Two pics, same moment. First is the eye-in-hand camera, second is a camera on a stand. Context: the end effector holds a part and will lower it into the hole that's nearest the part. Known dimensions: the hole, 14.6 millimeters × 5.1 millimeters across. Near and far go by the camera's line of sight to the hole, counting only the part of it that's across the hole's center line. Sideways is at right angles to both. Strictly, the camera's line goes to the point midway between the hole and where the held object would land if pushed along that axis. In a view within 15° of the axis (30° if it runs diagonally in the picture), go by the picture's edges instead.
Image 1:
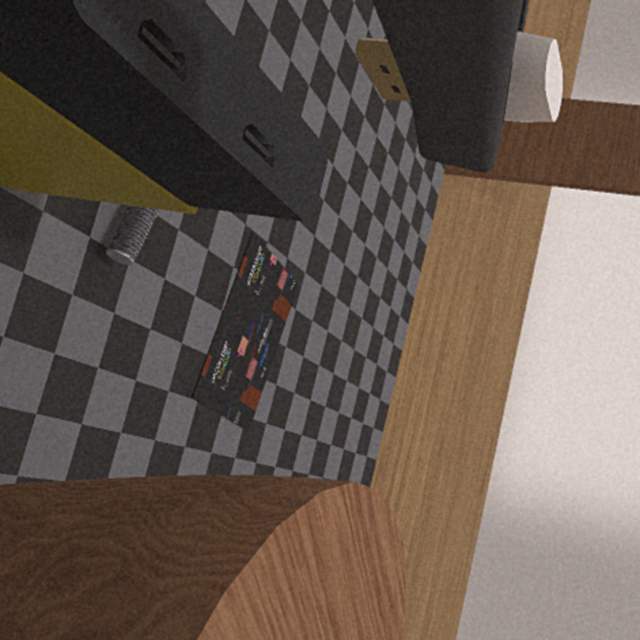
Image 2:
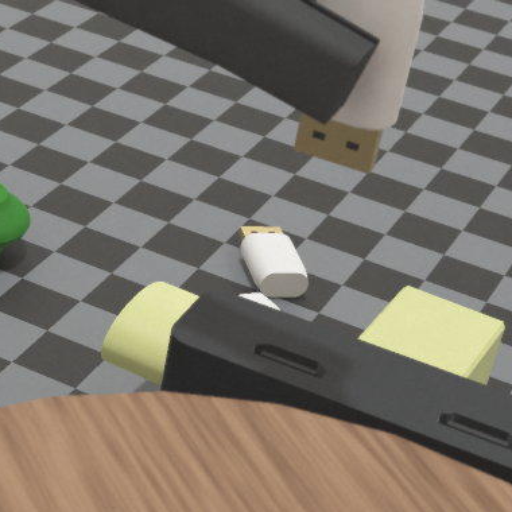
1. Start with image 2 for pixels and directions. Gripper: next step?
It's lined up and straight, so guide it straight in.

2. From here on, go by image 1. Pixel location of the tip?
(371, 66)

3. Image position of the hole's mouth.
(165, 48)

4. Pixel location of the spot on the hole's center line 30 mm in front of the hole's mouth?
(306, 60)

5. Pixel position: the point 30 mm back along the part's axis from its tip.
(531, 79)

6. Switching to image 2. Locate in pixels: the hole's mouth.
(289, 359)

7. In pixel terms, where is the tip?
(334, 157)

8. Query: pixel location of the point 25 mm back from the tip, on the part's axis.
(365, 24)

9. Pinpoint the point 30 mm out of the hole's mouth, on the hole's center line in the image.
(321, 222)

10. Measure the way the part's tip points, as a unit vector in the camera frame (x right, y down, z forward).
[-0.09, 0.83, 0.55]

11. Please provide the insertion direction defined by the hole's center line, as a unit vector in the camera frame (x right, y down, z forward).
[-0.09, 0.83, 0.55]

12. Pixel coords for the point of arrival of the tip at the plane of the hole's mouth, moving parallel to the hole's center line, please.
(288, 358)

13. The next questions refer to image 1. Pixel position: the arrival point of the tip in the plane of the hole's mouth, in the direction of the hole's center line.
(164, 48)
